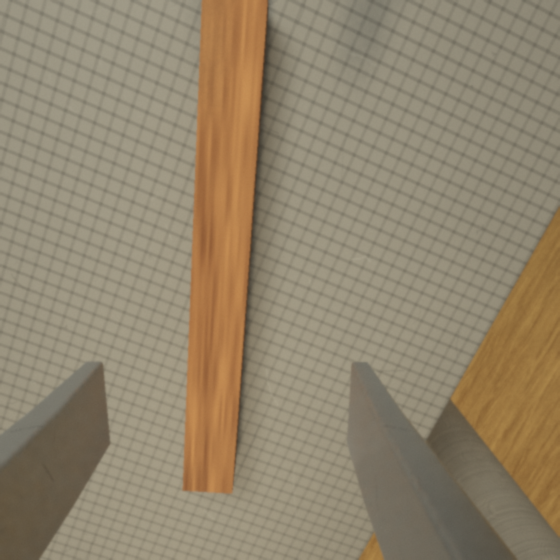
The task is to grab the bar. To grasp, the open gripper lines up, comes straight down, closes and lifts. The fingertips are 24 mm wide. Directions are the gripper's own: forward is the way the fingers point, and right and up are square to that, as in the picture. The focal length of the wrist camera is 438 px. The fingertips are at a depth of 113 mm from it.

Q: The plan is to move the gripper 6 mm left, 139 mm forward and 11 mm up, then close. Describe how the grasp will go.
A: It's held firmly, and lifts cleanly.

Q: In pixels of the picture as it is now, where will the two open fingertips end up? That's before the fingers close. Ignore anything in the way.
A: (184, 256) and (296, 257)

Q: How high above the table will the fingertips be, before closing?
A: 15 mm

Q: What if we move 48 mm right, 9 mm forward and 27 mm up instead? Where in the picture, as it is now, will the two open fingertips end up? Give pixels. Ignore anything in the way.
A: (296, 293) and (530, 294)

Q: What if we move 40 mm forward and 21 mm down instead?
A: (152, 397) and (326, 398)

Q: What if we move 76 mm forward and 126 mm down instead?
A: (183, 555) and (309, 554)

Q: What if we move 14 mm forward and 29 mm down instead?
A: (131, 465) and (336, 465)

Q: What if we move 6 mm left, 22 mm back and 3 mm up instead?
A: (38, 446) and (340, 445)

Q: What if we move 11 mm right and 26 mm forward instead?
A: (173, 361) and (370, 362)
